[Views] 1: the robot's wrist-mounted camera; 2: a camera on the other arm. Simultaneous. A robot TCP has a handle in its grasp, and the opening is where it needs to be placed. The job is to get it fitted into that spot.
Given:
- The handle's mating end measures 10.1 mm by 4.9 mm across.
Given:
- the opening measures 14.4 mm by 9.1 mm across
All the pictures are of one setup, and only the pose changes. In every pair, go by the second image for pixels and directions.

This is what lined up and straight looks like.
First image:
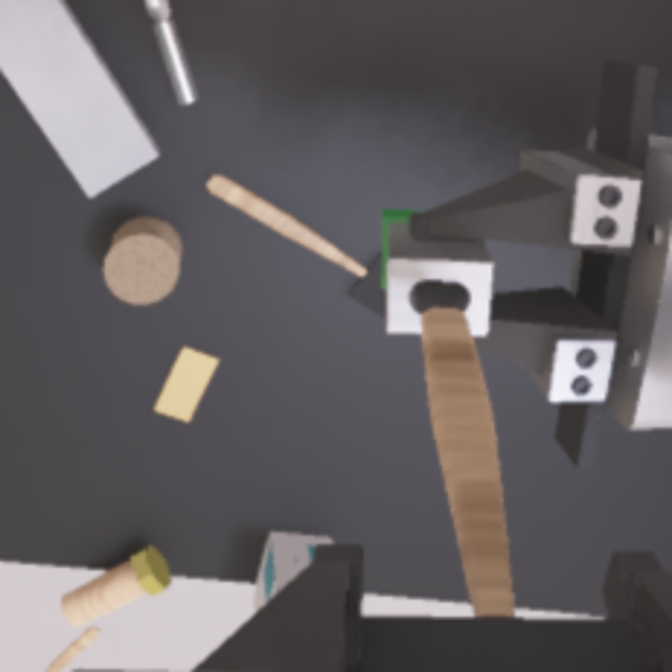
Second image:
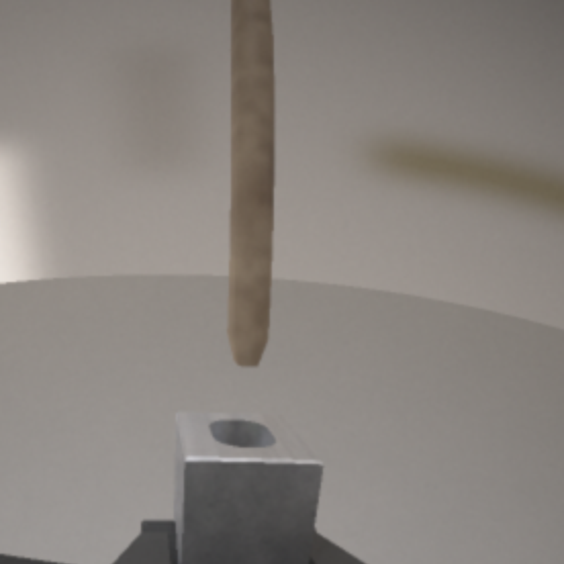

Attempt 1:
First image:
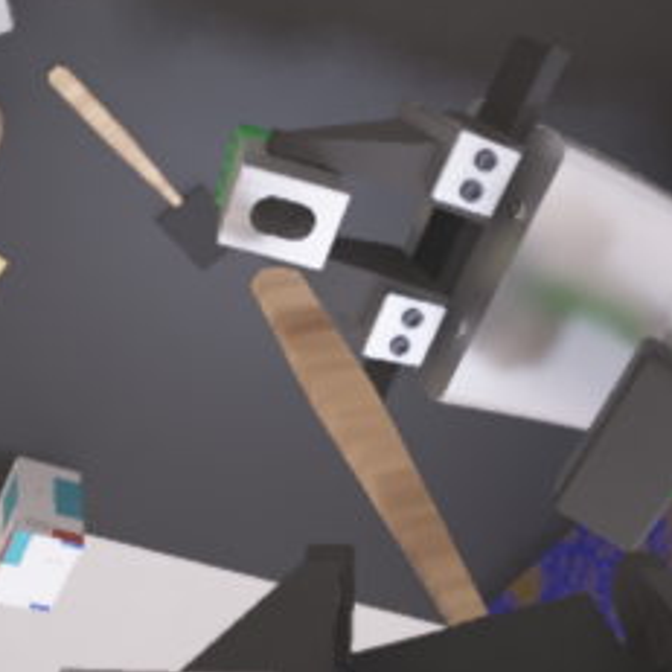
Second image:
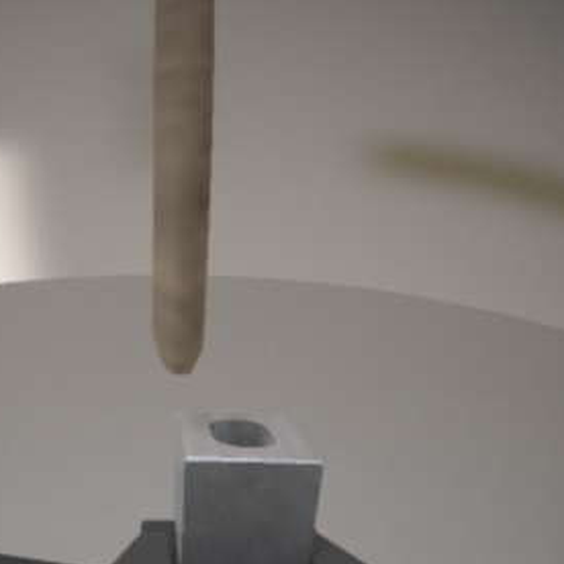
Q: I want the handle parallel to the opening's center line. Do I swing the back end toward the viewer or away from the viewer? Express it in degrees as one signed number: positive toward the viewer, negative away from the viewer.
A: -11
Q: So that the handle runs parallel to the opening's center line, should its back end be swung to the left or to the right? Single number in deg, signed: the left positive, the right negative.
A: 2
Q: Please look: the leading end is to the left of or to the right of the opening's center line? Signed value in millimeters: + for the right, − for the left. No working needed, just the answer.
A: -10
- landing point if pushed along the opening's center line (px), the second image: (175, 432)

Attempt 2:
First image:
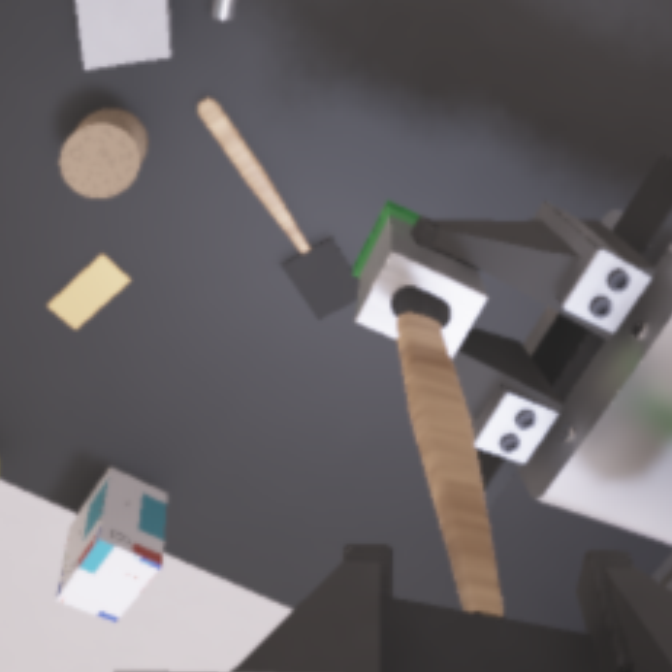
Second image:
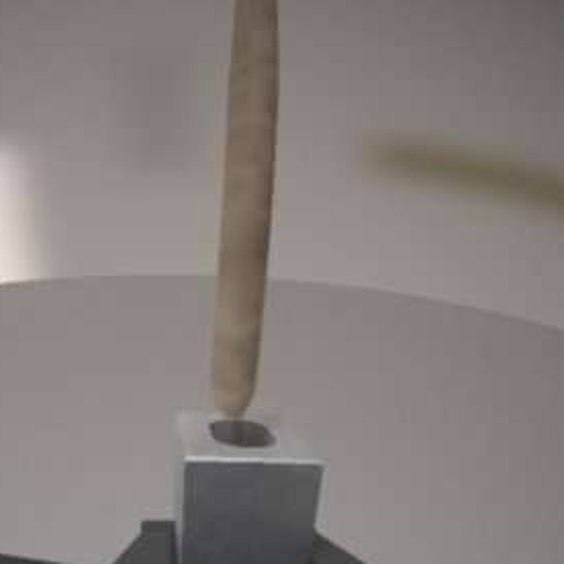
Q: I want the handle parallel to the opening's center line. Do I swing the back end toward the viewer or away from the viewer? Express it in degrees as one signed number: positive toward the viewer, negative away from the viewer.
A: -2
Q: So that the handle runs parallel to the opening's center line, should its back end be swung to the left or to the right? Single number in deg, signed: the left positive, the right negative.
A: 2
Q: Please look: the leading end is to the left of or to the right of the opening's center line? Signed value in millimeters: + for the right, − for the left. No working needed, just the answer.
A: -2
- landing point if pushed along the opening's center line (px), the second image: (228, 431)

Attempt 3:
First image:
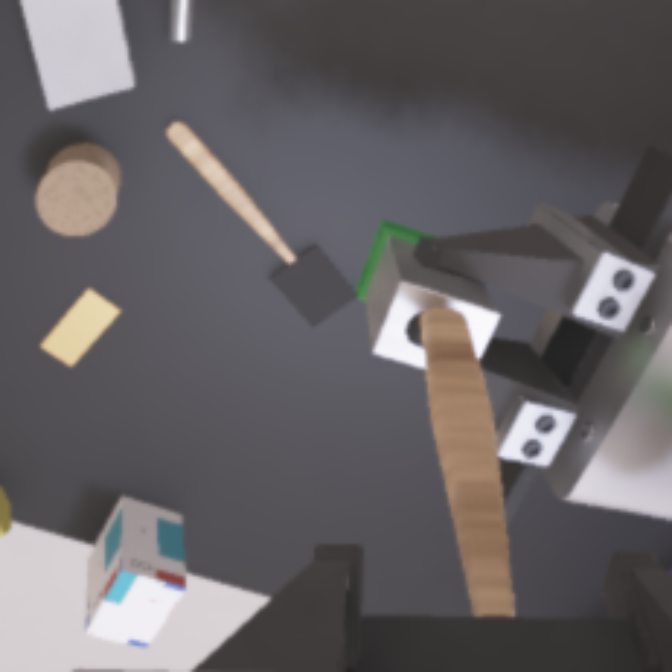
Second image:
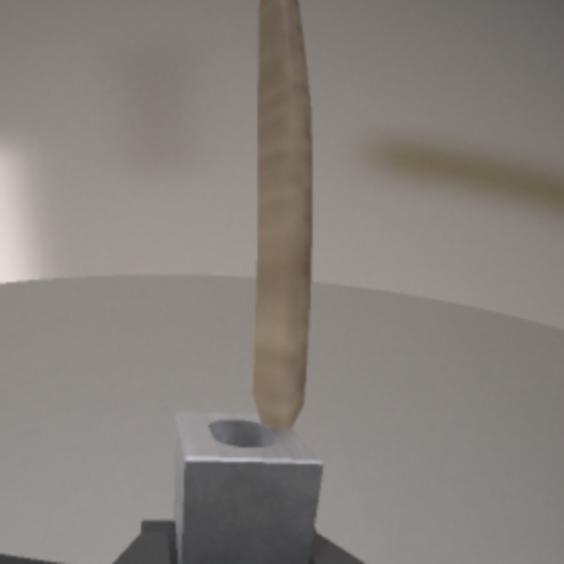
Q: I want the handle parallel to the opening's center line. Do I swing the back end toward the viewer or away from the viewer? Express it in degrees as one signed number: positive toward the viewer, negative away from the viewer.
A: 4
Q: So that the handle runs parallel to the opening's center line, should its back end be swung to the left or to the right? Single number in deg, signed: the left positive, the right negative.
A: -1
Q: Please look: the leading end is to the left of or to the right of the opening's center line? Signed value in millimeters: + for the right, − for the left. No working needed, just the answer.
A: 5
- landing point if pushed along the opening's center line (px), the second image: (275, 432)

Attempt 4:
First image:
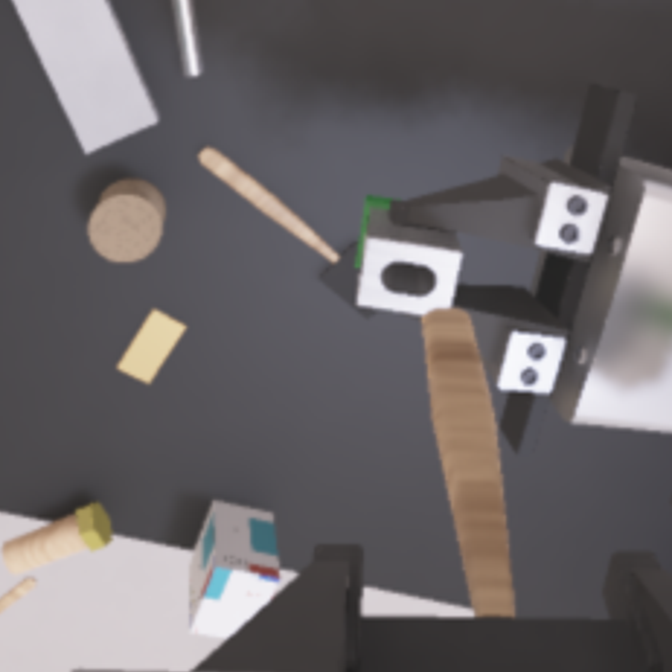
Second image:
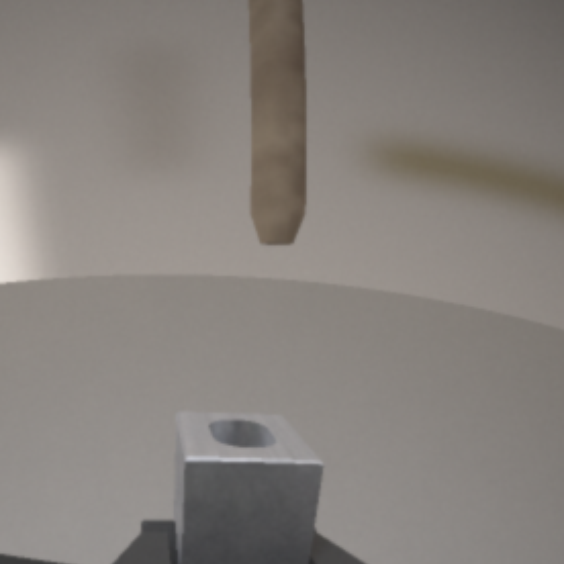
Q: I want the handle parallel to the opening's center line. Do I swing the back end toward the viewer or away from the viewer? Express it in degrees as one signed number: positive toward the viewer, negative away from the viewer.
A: 0
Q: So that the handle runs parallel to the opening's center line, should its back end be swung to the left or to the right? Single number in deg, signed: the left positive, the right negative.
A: 0
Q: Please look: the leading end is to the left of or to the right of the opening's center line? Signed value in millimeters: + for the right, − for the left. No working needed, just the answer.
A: 3
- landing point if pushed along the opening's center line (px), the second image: (264, 447)
